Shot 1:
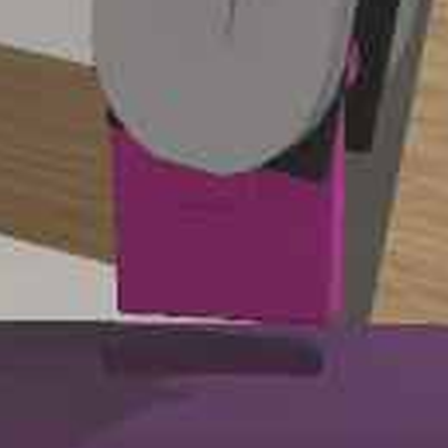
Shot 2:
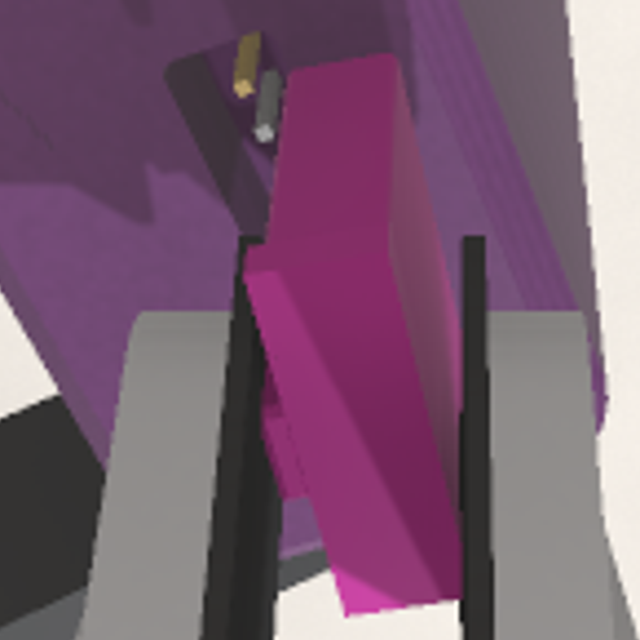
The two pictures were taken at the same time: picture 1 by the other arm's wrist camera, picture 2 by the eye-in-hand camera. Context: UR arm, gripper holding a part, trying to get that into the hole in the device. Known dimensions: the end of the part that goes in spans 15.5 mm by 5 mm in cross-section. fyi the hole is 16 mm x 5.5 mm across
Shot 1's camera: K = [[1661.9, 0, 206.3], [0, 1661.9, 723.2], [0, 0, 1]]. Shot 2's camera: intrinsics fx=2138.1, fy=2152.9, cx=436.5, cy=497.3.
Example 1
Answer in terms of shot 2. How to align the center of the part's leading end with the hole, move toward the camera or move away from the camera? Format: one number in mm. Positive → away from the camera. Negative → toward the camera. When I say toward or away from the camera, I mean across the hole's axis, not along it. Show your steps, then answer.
Shot 2: leading end at [378, 210], hole at [283, 194]
Shot 1: leading end at [228, 309], hole at [210, 360]
Let g be the gap along the axis, d the offset away from shot 2's camera, and s the offset to the right in shot 2
s ≈ 4.5 mm
In shot 2 it looks 0.2 mm out along the axis: 0.5 g + 0.86 d - 0.04 s = 0.2
In shot 1 it looks 3.6 mm out along the axis: 0.94 g - 0.16 d + 0.29 s = 3.6
Solving: g = 2.3 mm, d = -0.9 mm
Final answer: 0.9

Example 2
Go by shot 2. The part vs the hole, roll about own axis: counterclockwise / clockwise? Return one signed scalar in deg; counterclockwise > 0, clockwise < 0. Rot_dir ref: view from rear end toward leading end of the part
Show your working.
Across its leading end, its midline runs from [325, 219] to [431, 201]
Matched to the hole, that would run from [328, 226] to [429, 193]
So it's rolled about 9° clockwise
Final answer: -9

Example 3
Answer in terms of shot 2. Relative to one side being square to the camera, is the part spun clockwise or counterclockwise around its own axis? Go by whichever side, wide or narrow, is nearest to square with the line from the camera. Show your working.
Across its leading end, its midline runs from [325, 219] to [431, 201]
Square to the camera, that would run from [324, 207] to [432, 213]
So it's rolled about 15° counterclockwise
Final answer: counterclockwise

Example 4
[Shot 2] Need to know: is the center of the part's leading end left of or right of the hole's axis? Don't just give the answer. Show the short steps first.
Leading end at [378, 210], hole at [283, 194]
Gap along the axis ≈ 2.3 mm
Pushed straight in, it lands at [379, 185]
Its miss has a component of 95.3 px right
Scale that way ≈ 21.36 px/mm
Offset = 95.3 / 21.36 = 4.5 mm
Final answer: right

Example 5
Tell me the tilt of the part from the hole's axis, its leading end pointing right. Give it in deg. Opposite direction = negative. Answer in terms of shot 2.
0

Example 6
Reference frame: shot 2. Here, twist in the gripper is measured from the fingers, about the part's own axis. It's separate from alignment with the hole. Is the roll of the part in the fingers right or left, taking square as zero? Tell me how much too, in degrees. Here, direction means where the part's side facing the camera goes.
left, 11°
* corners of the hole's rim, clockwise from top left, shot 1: [101, 346], [323, 348], [323, 375], [93, 372]
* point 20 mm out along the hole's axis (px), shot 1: [207, 60]
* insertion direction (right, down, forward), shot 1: [0.01, 0.85, 0.52]
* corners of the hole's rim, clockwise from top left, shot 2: [157, 66], [270, 27], [399, 312], [295, 344]
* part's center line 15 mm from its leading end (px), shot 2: [367, 400]
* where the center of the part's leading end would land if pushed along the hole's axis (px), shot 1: [228, 340]

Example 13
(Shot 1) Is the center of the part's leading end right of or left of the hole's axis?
right
